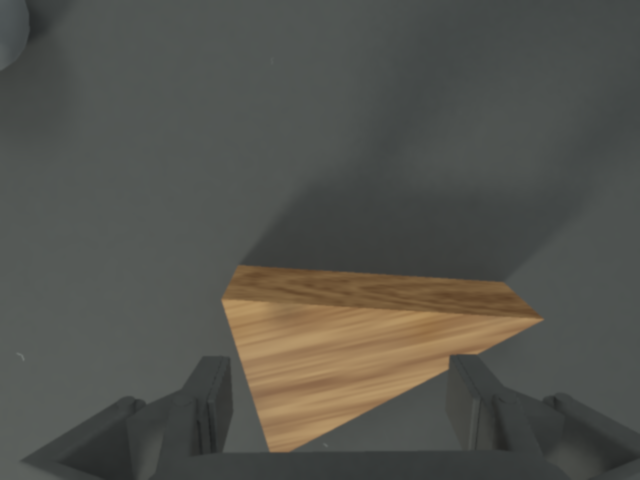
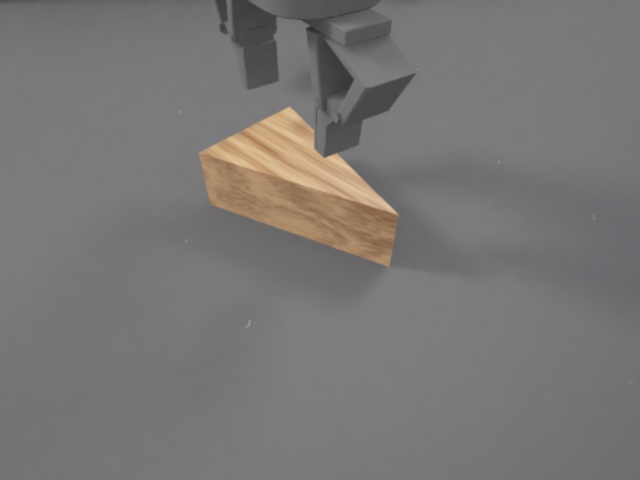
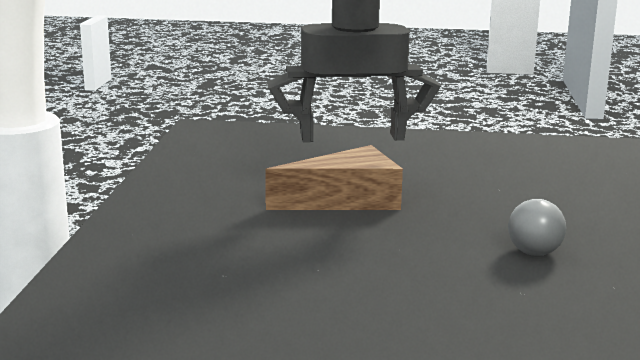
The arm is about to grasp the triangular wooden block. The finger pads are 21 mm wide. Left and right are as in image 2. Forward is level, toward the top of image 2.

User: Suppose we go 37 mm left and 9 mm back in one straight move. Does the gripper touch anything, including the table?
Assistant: No.
